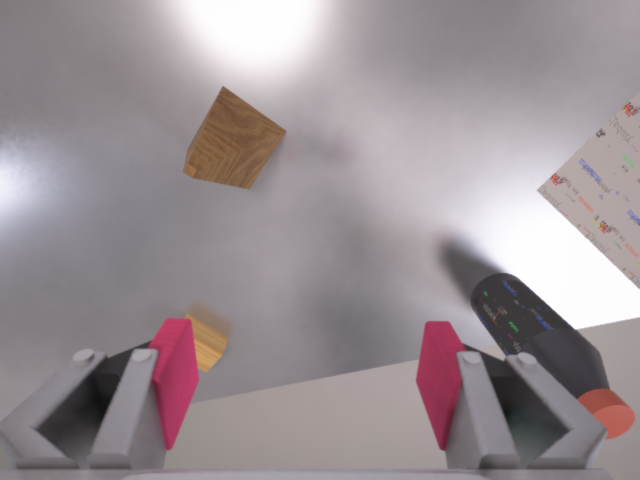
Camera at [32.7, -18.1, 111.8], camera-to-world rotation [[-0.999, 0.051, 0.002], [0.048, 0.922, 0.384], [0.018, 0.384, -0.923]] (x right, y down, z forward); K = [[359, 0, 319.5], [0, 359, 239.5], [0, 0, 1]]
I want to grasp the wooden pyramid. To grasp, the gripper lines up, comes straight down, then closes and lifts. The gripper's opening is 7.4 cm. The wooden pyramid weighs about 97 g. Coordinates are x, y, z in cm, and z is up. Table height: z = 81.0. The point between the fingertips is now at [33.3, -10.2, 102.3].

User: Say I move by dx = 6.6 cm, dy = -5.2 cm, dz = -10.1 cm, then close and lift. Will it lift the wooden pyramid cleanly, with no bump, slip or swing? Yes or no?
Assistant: Yes

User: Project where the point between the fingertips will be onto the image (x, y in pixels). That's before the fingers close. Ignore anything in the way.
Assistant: [182, 153]
